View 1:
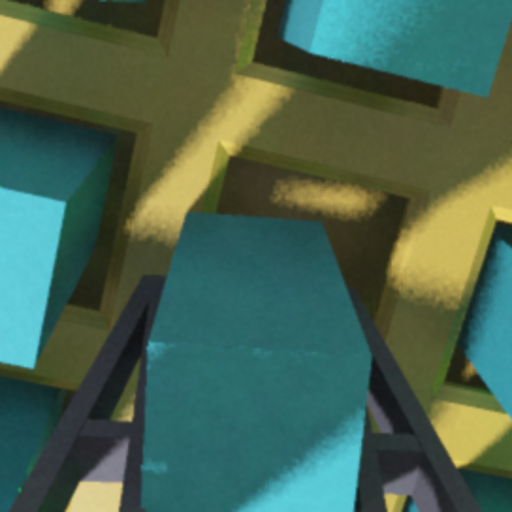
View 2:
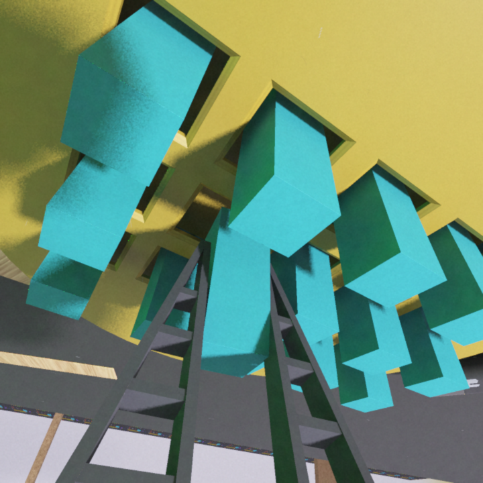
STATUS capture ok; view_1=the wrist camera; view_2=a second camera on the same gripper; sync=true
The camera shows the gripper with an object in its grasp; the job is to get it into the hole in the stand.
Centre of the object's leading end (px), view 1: [248, 281]
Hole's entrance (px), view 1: [298, 268]
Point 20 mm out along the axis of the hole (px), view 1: [318, 330]
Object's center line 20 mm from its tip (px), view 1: [250, 345]
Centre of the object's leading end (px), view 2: [236, 231]
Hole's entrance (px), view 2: [217, 227]
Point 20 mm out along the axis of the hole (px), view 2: [207, 280]
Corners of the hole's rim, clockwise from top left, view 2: [202, 189], [266, 223], [229, 259], [172, 232]
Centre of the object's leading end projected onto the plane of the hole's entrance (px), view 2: [236, 230]
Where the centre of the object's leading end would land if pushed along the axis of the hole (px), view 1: [248, 280]

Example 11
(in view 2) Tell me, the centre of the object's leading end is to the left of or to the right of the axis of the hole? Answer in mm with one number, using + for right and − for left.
5.9

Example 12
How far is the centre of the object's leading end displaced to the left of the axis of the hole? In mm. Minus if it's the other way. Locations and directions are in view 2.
-5.9

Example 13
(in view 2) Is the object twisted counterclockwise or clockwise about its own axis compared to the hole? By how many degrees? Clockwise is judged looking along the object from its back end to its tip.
9° counterclockwise

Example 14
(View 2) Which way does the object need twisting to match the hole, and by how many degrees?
Clockwise, 9°

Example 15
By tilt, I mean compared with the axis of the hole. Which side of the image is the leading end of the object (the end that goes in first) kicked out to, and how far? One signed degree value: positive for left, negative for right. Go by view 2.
2°
